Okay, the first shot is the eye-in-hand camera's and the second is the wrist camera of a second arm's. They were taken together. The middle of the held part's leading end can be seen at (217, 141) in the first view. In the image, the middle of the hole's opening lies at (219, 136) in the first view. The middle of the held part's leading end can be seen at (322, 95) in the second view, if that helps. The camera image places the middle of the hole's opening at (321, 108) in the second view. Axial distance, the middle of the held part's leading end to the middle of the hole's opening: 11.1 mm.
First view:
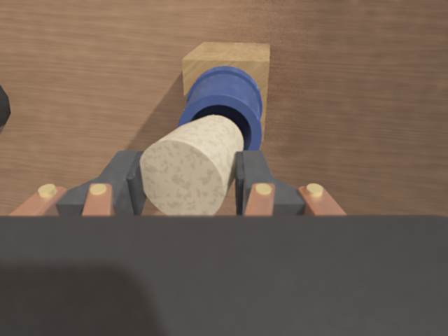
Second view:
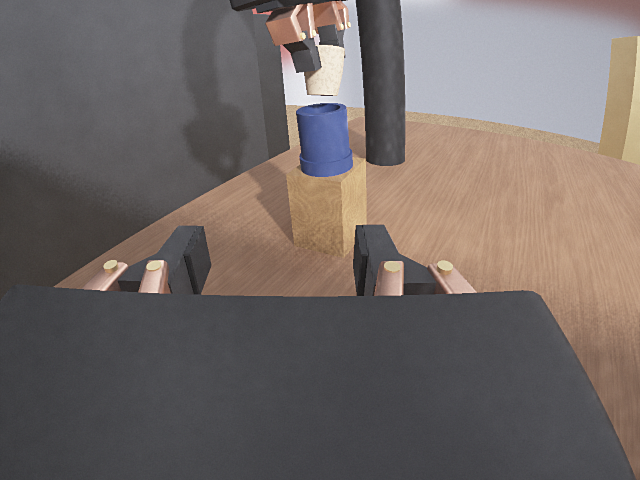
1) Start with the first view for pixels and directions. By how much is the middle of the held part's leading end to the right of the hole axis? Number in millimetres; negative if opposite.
-0.5
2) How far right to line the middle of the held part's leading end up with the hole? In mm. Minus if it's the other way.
+0.5
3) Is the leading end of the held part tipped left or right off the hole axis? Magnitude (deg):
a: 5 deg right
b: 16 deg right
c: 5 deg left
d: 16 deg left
b
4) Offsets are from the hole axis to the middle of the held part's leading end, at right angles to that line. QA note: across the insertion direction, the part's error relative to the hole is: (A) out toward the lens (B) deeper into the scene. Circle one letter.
A
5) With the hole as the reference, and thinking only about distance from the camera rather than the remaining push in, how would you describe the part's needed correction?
Further from the camera
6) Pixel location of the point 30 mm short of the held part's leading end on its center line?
(189, 172)
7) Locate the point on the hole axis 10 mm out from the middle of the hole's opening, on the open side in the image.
(217, 144)
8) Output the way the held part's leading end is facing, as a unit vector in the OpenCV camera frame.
[0.33, -0.45, 0.83]
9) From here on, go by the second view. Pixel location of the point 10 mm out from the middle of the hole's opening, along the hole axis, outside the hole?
(319, 96)
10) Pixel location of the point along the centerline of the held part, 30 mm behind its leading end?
(323, 58)
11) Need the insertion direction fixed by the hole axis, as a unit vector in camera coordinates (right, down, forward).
[0.10, 0.81, 0.57]
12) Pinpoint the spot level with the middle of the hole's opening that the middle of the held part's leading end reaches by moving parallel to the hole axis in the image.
(323, 108)
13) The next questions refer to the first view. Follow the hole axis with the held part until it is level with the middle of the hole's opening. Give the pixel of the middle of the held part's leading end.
(219, 131)
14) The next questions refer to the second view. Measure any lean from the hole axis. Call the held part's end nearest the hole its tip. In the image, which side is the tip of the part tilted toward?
Left
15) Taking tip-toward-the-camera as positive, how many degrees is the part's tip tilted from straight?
14 degrees
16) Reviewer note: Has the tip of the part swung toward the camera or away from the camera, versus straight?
The tip has swung 14° toward the camera.
